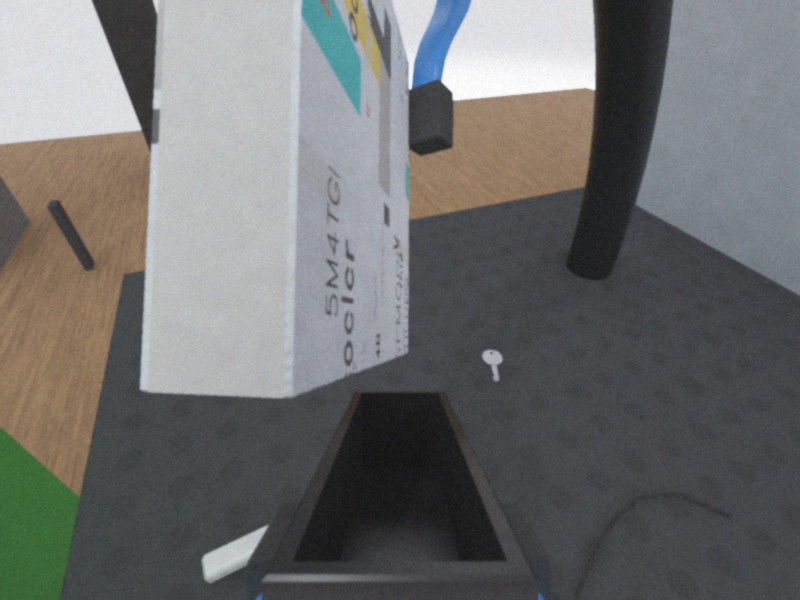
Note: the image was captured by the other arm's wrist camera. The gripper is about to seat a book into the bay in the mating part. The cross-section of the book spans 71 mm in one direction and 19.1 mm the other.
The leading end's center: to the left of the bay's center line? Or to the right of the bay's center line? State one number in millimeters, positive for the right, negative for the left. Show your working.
Leading end at (329, 364), bay at (400, 437)
Gap along the axis ≈ 13.6 mm
Pushed straight in, it lands at (329, 433)
Its miss has a component of 70.7 px to the left
Scale that way ≈ 5.14 px/mm
Offset = 70.7 / 5.14 = 13.8 mm
So: -13.8
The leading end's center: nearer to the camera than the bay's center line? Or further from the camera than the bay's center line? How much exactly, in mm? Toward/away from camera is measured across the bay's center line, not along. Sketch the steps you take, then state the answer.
Leading end at (329, 364), bay at (400, 437)
Gap along the axis ≈ 13.6 mm
Pushed straight in, it lands at (329, 433)
Its miss has a component of 6.1 px further from the camera
Scale that way ≈ 1.71 px/mm
Offset = 6.1 / 1.71 = 3.6 mm
So: further, 3.6 mm
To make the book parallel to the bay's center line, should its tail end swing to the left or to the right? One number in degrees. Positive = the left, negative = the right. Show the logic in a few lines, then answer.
Leading end at (329, 364)
50 mm back along its center line: (333, 120)
If it were straight, that would be at (329, 112)
The difference has a component of 3.1 px to the right
At about 5.0 px/mm, that's 3.1 / 5.0 = 0.6 mm
Its tail end leans asin(0.6 / 50) = 1° that way, so its leading end points to the left
So: 1
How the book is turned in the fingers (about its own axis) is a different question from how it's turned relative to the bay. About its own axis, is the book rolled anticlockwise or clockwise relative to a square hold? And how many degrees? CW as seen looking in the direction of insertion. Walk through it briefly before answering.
Across its leading end, its midline runs from (284, 363) to (375, 366)
Square in the fingers, that would run from (296, 361) to (366, 367)
So it's rolled about 23° anticlockwise
So: anticlockwise, 23°
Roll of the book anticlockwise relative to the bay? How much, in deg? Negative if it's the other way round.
-11
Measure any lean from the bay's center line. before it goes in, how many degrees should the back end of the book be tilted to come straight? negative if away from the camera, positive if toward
+3°
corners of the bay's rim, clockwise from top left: (361, 393), (438, 393), (507, 561), (292, 561)
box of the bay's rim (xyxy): [292, 393, 507, 561]
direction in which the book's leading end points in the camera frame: [-0.01, 1.00, -0.06]
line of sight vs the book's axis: 84°
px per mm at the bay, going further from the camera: 1.8
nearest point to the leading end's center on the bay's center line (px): (400, 366)
